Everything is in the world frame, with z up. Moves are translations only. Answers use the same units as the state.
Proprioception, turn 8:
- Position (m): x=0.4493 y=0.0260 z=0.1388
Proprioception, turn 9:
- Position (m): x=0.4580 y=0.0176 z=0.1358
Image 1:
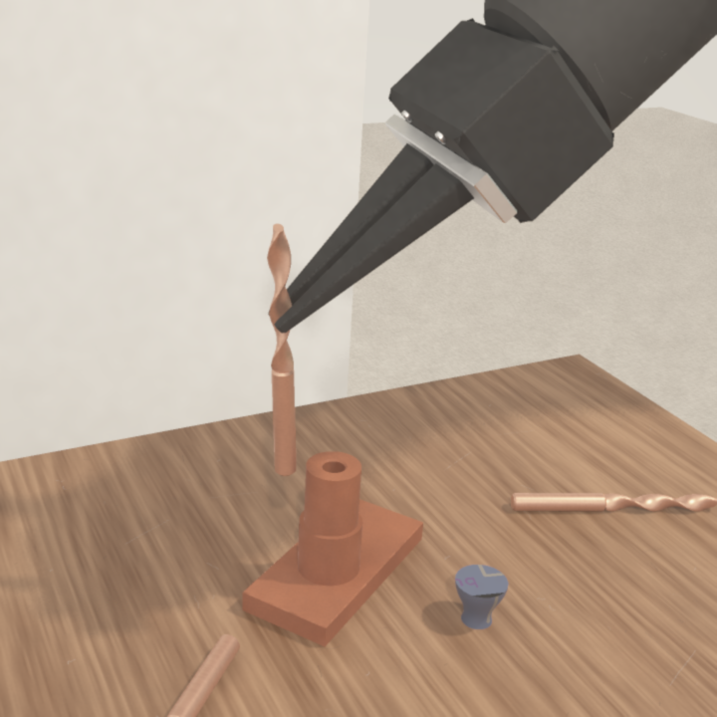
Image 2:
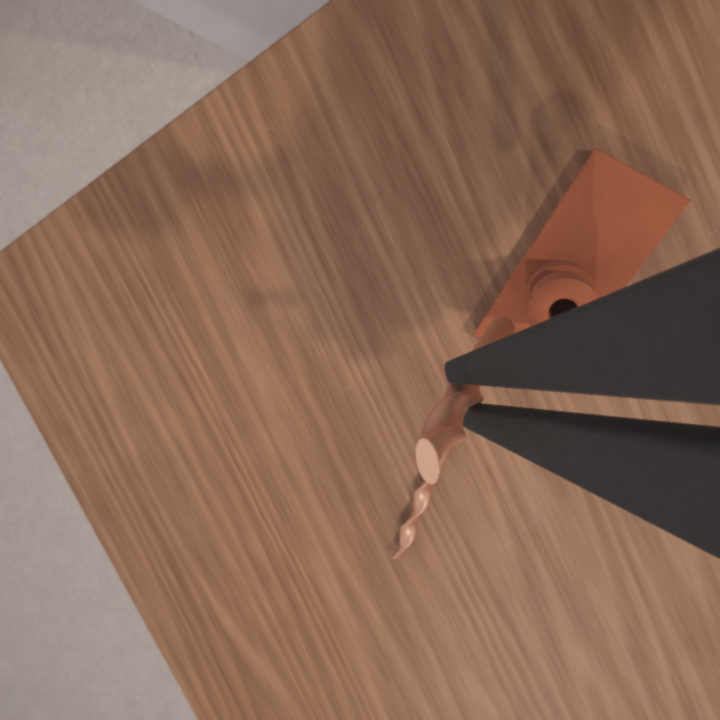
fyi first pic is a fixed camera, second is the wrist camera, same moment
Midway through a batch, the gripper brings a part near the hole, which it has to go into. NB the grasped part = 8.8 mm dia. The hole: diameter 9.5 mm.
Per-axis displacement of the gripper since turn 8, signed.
x=0.0087 y=-0.0084 z=-0.0030
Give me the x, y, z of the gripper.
x=0.4580 y=0.0176 z=0.1358
